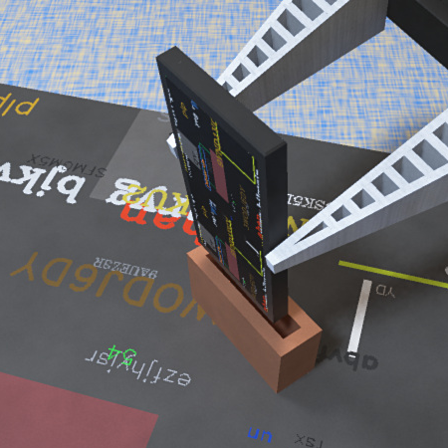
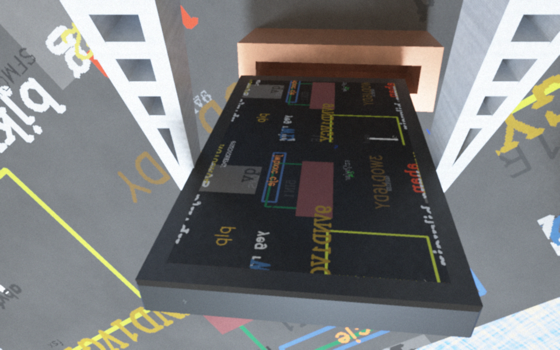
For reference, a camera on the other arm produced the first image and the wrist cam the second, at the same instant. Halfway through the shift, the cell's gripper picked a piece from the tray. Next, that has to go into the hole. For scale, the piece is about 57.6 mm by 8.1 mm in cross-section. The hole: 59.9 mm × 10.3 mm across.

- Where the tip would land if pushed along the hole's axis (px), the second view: (321, 82)
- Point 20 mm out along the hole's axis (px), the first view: (252, 261)
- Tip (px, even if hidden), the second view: (320, 86)
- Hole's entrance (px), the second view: (335, 77)
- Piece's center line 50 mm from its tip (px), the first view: (231, 202)

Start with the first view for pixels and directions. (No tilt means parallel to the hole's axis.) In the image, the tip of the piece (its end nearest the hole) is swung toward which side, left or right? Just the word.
right

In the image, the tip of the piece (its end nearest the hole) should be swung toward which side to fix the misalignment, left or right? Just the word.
left

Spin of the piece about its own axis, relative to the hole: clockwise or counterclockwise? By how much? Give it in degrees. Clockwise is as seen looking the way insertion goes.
0°
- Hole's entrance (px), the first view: (251, 289)

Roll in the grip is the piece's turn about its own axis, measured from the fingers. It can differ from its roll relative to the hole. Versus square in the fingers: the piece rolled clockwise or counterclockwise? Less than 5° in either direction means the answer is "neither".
neither
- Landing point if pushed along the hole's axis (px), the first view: (241, 284)

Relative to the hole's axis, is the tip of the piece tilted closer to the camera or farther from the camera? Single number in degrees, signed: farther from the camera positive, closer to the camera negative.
5

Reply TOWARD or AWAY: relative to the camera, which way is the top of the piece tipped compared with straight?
TOWARD
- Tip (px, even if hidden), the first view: (241, 276)
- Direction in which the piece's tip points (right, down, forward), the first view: [0.09, 0.43, 0.90]
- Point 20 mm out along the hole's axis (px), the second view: (334, 93)
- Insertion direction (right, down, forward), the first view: [0.02, 0.51, 0.86]
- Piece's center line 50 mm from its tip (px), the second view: (314, 161)

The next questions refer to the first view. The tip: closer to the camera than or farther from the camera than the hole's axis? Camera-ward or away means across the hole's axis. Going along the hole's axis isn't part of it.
Farther
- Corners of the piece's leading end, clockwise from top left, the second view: (243, 76), (402, 79), (399, 97), (244, 93)
